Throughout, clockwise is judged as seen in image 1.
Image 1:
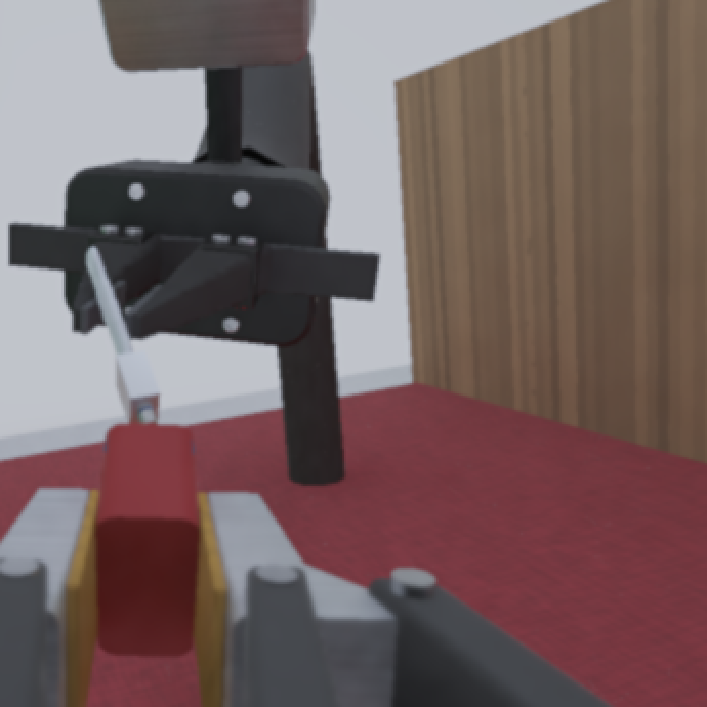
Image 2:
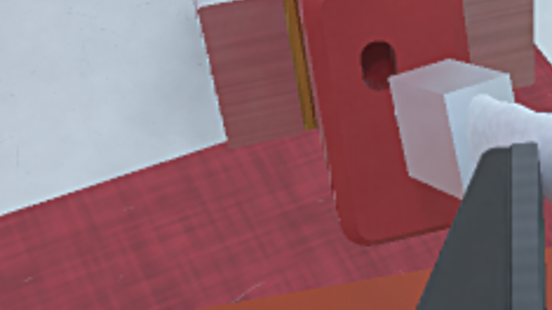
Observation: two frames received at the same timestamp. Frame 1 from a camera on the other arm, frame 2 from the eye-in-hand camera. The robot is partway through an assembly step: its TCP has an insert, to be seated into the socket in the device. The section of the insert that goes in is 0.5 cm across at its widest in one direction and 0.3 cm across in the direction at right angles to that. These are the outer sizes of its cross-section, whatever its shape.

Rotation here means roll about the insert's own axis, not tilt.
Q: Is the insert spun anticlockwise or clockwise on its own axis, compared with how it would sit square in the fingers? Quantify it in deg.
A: Clockwise, 8°
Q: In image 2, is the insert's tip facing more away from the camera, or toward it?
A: Away
